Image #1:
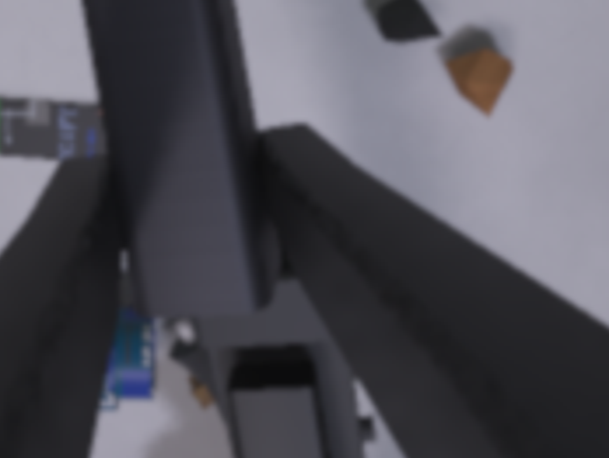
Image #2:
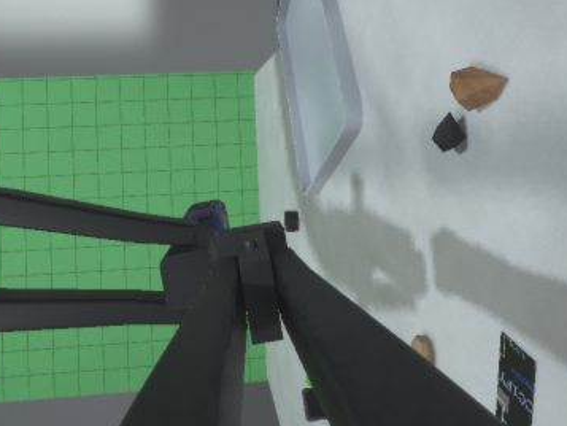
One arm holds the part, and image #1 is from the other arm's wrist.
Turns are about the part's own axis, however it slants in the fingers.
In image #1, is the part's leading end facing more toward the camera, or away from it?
toward
